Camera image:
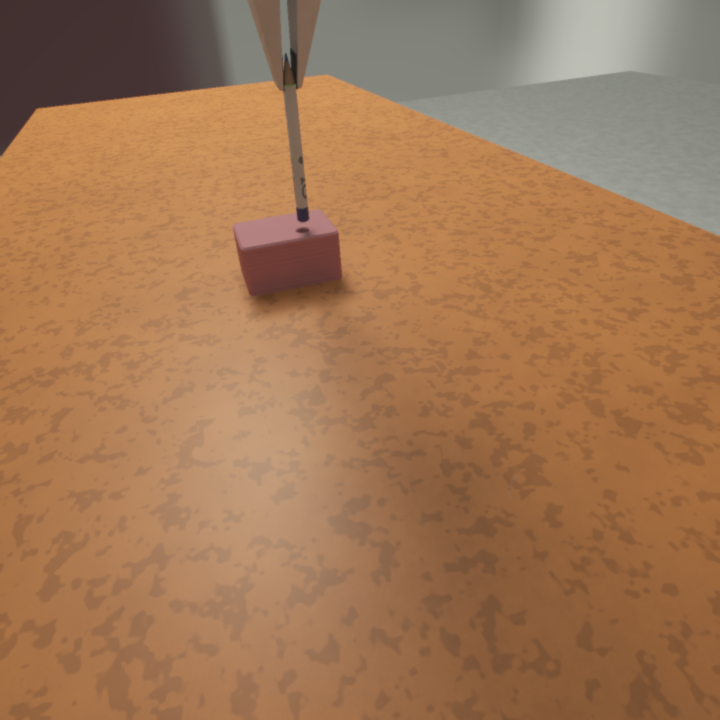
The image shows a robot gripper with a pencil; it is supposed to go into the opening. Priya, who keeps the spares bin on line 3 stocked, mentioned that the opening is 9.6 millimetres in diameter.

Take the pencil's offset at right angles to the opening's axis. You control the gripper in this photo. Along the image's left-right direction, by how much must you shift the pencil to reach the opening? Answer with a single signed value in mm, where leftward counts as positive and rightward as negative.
+1.3 mm
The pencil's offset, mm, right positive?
1.3 mm
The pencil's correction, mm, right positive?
-1.3 mm
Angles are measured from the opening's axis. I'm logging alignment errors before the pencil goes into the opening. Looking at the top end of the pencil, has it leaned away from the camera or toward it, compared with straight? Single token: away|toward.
toward
